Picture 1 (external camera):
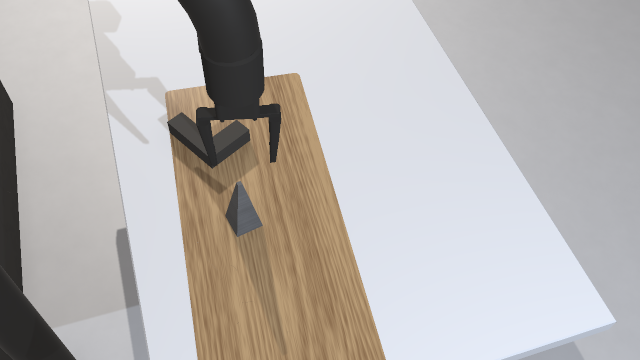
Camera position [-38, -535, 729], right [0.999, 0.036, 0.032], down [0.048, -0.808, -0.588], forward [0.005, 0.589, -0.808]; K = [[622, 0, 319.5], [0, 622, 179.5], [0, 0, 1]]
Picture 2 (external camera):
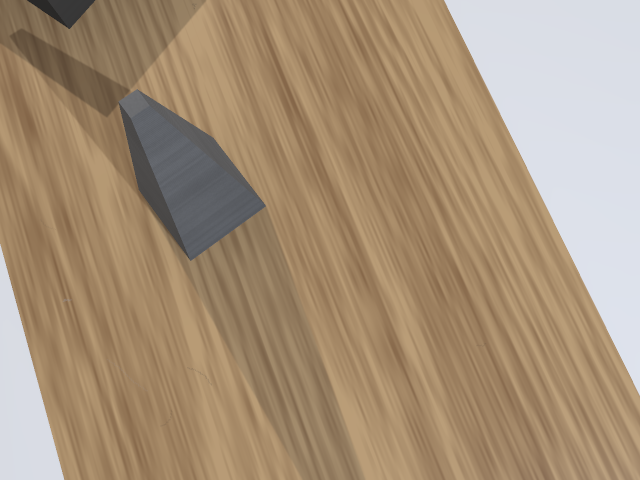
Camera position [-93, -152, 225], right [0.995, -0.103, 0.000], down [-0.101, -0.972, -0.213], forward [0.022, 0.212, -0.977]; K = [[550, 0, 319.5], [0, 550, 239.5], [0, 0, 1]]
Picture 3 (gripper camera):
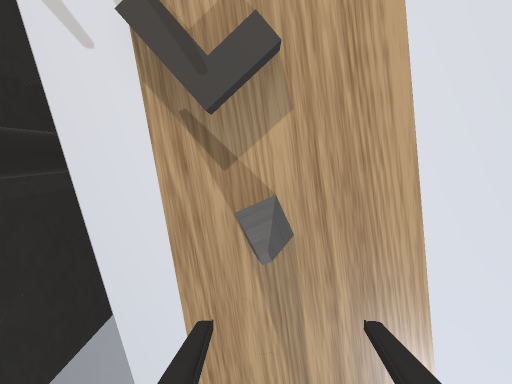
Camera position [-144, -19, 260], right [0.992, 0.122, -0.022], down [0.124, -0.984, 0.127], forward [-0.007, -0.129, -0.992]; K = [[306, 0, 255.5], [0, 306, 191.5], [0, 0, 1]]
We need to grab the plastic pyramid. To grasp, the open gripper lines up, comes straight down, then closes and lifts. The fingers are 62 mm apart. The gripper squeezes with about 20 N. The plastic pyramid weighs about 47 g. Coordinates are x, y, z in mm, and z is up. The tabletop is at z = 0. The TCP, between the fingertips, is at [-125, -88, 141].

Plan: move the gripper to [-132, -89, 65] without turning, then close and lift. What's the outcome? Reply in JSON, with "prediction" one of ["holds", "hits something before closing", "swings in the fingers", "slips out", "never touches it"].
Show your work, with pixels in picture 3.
Open fingertips: [220, 260] and [314, 260]
Their height above the table: 65 mm
Way in: clear.
The fingers overlap it by 7 mm from their tips.
They meet a corner or a slope.
That's too steep for friction to hold.
Answer: {"prediction": "slips out"}
